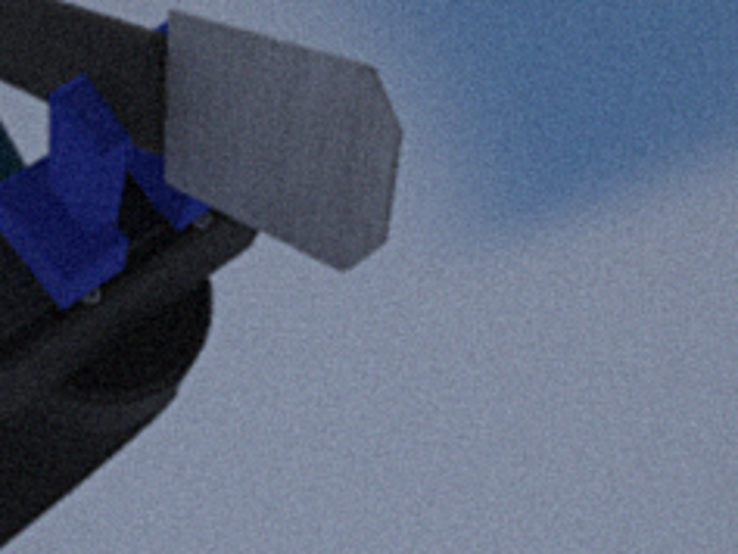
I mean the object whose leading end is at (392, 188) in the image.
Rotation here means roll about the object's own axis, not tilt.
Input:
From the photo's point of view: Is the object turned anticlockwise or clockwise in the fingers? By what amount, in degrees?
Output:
Clockwise, 29°
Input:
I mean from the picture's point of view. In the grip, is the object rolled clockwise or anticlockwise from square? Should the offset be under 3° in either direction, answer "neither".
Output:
Clockwise
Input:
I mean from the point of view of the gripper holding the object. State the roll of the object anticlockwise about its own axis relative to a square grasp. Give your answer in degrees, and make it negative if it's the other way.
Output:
29
